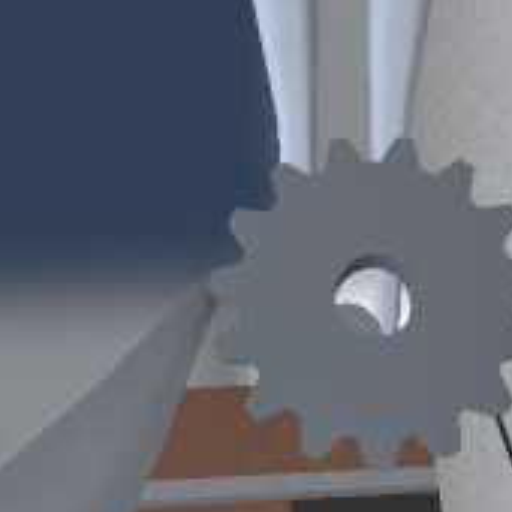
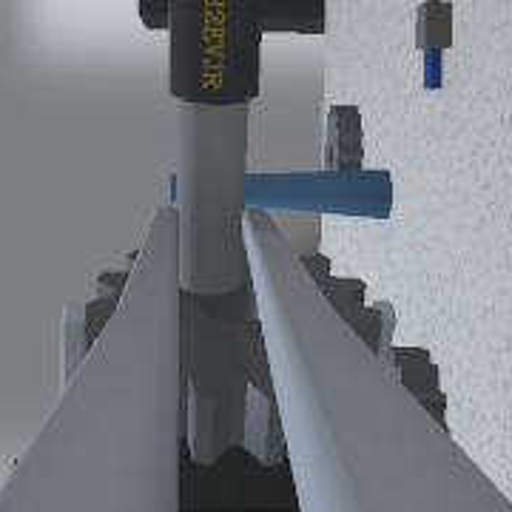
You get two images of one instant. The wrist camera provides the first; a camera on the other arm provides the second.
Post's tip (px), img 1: (347, 338)
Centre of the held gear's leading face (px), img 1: (372, 305)
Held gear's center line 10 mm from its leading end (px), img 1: (375, 298)
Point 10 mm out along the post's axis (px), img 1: (348, 329)
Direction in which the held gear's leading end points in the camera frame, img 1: [0.00, 0.25, 0.97]
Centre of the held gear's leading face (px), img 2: (233, 302)
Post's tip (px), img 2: (208, 278)
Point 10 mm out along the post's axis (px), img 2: (207, 321)
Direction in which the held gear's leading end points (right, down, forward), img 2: [0.03, -0.95, -0.32]
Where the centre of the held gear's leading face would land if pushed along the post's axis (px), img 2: (233, 292)
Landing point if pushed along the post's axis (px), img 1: (372, 307)

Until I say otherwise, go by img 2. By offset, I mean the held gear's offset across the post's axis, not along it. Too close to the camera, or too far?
Too close.

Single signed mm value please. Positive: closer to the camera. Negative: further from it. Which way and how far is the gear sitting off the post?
5.7

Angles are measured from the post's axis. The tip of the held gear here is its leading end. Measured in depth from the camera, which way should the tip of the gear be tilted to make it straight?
Away from the camera

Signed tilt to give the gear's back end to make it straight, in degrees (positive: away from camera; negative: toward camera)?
-4°

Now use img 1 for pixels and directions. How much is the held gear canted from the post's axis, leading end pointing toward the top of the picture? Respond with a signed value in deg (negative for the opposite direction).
4

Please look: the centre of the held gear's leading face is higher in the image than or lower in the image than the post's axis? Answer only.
Higher

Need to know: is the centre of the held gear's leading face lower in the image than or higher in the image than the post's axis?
Higher
